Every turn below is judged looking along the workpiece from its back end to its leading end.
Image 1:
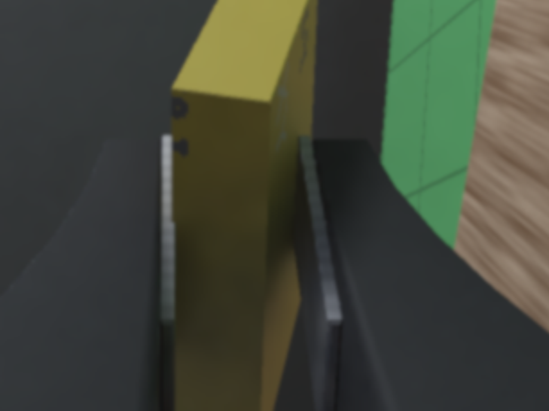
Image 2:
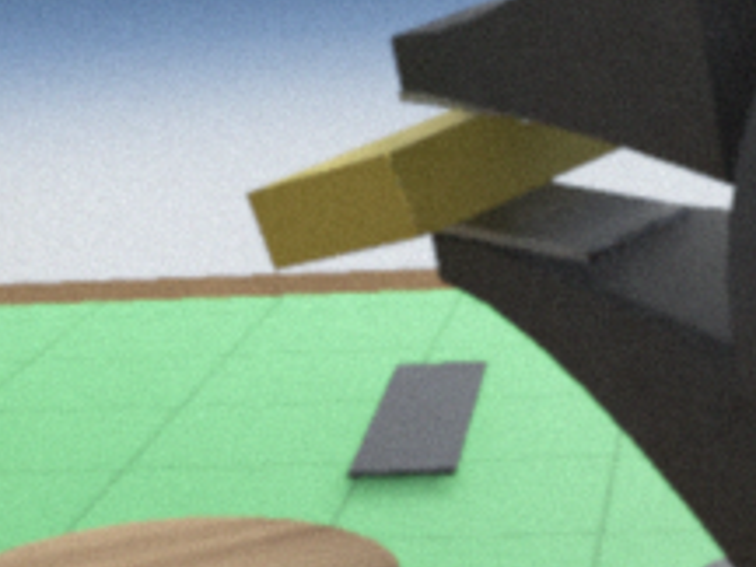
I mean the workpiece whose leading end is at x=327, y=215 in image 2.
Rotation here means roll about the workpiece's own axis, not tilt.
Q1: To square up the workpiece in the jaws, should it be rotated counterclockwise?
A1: Yes
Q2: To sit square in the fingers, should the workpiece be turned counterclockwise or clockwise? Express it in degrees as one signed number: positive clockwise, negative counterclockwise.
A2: -15
